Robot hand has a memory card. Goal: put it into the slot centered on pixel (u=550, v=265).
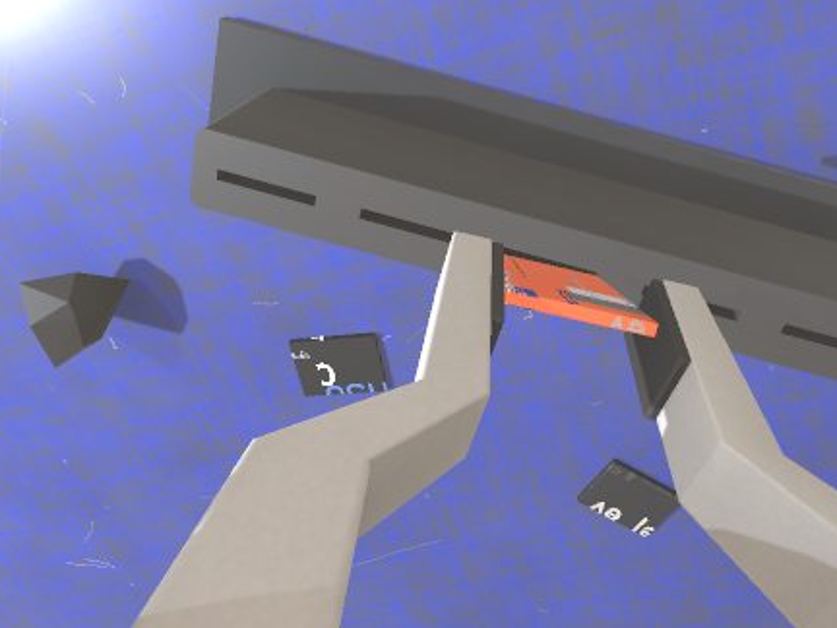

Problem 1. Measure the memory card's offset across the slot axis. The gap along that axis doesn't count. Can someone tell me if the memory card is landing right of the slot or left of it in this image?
It's landing left of it.
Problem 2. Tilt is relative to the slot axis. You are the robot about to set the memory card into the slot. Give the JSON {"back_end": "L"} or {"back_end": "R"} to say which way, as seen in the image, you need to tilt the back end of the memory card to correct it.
{"back_end": "L"}
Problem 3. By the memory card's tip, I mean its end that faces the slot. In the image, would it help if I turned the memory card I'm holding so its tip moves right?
Yes
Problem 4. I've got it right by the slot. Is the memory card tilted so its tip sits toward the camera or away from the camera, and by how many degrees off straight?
Tip away from the camera, 18°
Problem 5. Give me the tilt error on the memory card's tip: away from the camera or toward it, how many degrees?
Away from the camera, 18°
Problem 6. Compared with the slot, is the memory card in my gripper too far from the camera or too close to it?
It's too close to the camera.
